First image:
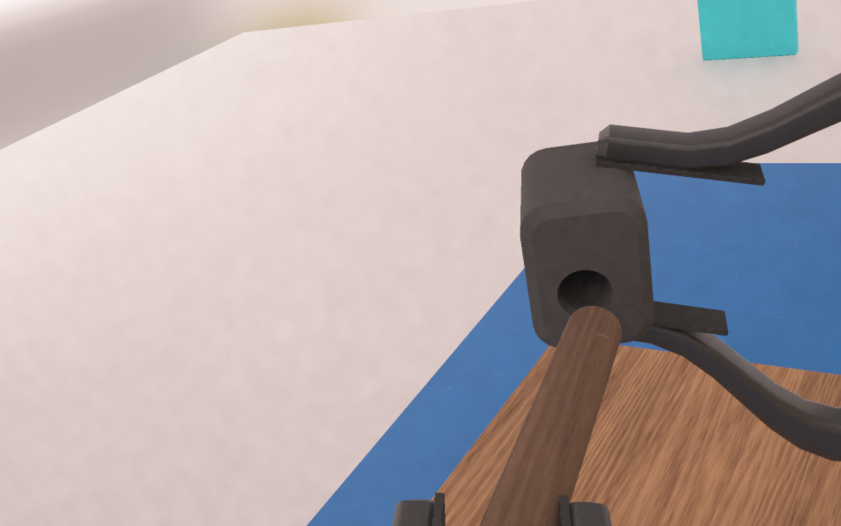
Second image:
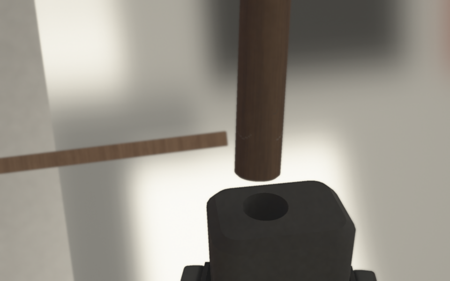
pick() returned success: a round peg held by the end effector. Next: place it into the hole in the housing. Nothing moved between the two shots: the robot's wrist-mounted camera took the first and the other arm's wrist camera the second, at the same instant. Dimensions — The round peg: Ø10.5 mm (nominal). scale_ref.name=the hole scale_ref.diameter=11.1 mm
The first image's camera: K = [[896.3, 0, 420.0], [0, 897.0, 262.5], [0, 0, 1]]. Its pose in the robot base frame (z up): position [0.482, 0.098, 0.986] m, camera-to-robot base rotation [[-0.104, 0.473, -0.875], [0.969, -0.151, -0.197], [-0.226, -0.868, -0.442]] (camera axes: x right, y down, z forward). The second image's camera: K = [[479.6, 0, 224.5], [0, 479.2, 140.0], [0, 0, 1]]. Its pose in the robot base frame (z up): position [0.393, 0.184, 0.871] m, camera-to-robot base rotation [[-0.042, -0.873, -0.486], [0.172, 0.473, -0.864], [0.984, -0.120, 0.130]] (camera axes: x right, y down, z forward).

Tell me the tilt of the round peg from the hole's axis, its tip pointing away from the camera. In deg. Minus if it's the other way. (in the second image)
-14

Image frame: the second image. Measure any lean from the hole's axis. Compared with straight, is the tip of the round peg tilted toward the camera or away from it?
The tip is tilted 14° toward the camera.

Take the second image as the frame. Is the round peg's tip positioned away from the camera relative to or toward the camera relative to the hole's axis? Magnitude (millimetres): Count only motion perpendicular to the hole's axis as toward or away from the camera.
Toward, 1.5 mm

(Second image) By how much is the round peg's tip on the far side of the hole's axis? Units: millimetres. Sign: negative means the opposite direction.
-1.5

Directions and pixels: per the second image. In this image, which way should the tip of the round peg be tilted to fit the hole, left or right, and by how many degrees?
Right, 2 degrees

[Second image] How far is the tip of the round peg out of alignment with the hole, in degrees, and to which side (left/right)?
2 degrees, left
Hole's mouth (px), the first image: (585, 294)
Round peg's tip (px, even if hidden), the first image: (594, 328)
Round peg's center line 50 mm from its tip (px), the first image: (535, 488)
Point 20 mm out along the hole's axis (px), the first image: (591, 348)
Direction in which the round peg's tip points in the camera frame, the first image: [0.34, -0.40, 0.85]
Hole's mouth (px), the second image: (265, 206)
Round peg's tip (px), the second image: (257, 175)
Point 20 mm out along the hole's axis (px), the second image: (266, 132)
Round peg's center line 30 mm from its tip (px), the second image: (263, 40)
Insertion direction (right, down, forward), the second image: [0.03, 0.87, 0.48]
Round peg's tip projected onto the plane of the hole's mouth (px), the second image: (257, 209)
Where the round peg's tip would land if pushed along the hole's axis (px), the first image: (591, 303)

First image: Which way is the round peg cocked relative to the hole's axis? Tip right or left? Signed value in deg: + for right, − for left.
13

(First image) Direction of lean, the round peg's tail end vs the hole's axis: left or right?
Left

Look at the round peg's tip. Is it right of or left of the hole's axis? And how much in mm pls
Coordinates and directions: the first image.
Right, 1.1 mm

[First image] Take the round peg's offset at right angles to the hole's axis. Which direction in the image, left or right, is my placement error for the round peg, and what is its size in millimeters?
Right, 1.1 mm
